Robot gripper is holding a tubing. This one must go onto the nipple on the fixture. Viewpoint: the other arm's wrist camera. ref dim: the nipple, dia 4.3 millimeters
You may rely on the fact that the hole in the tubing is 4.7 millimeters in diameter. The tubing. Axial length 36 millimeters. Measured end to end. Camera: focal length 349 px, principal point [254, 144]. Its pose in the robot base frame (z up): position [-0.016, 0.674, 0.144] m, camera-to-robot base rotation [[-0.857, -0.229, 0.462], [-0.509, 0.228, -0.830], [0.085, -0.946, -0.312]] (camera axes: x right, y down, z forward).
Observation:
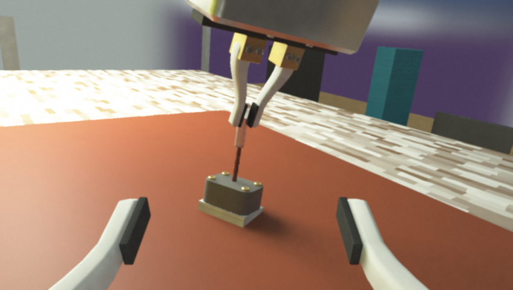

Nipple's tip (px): [239, 147]
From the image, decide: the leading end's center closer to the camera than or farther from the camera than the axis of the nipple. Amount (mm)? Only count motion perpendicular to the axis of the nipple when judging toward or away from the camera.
Can't tell exactly from this view: somewhere between 10.0 mm closer and 7.0 mm farther. A closer look or another angle would help.
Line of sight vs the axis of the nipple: 78°
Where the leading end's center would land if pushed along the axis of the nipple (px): [239, 147]
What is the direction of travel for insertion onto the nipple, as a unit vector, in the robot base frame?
[0.00, 0.15, -0.99]
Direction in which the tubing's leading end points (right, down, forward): [-0.14, 0.97, 0.19]
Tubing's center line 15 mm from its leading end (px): [241, 128]
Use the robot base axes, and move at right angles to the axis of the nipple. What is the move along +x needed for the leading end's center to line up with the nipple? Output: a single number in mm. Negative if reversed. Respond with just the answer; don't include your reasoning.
0.5
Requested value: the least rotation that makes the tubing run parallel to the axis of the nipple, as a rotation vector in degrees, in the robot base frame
[1, 0, 0]
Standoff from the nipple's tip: 0.9 mm
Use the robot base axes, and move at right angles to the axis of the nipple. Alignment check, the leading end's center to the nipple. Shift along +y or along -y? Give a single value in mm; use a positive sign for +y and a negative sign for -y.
-1.3
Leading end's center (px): [239, 146]
